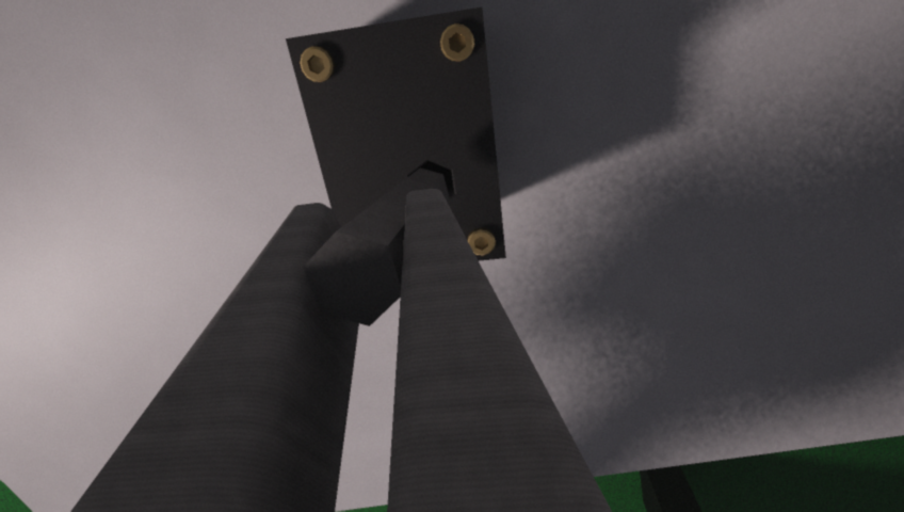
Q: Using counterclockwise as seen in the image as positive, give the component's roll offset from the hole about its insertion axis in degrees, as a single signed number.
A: 8
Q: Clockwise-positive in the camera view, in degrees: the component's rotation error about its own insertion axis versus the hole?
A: -8°
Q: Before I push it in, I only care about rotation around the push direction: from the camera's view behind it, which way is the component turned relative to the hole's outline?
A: Counterclockwise
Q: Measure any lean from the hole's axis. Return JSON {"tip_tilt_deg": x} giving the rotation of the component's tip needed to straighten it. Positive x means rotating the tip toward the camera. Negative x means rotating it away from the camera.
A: {"tip_tilt_deg": 8}
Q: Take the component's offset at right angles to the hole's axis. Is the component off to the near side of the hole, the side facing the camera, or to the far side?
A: near
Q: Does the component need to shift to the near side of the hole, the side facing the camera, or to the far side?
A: far
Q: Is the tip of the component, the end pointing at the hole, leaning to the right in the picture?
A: Yes
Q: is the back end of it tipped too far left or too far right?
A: left
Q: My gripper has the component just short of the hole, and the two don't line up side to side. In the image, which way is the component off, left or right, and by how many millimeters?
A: Left, 1 mm
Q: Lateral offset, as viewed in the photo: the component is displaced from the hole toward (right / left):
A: Left
